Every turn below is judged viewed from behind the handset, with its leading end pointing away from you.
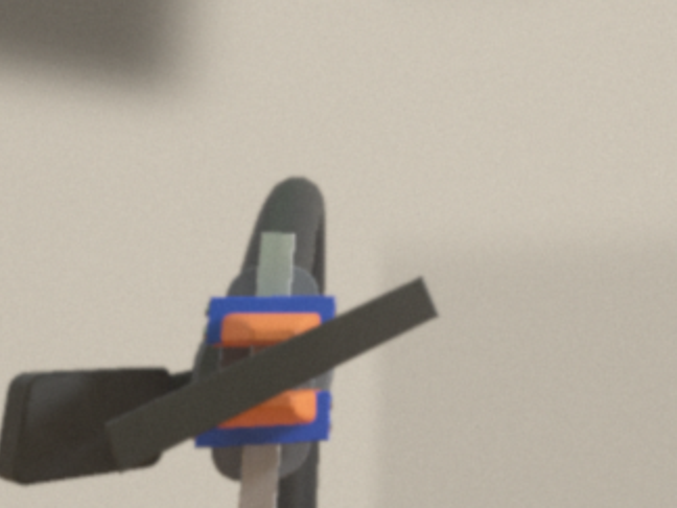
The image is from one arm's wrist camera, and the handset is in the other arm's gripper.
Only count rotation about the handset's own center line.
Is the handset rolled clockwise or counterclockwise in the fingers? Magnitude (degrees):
24° clockwise
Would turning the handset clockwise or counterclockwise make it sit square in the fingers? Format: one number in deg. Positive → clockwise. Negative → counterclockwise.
-24
